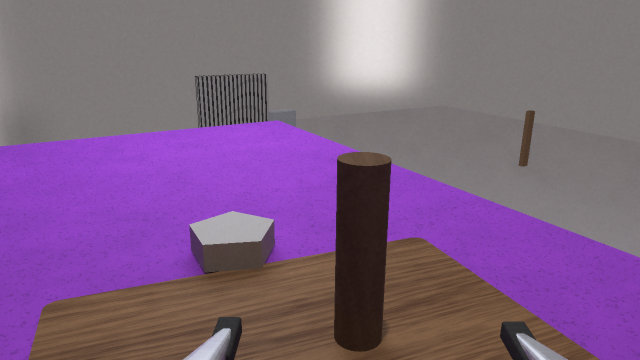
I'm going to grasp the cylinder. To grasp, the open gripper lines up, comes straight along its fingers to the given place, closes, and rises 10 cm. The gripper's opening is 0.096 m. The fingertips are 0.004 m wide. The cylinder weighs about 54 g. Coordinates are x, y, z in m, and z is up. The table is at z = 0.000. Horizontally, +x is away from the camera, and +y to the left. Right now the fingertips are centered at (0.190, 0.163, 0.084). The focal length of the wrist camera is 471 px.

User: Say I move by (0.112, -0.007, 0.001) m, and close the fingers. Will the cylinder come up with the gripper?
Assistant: Yes.
